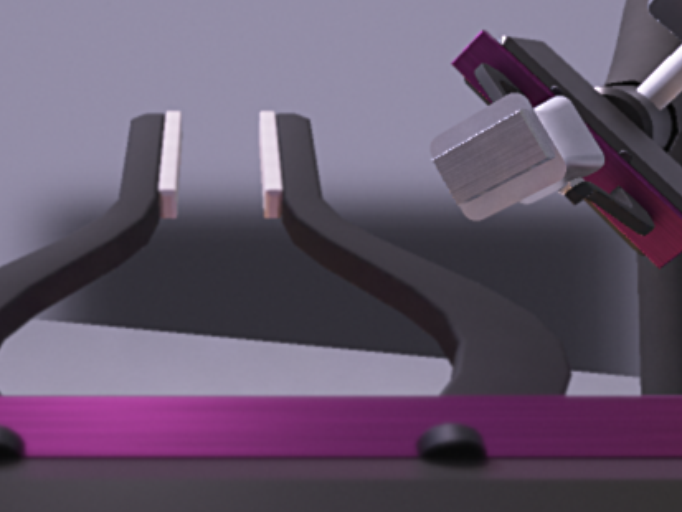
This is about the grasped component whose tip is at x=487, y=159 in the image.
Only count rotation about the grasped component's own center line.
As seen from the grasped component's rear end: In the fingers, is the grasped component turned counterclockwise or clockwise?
counterclockwise
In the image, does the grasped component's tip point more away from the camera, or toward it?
toward
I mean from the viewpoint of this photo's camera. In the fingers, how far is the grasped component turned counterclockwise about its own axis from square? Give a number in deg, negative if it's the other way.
-15
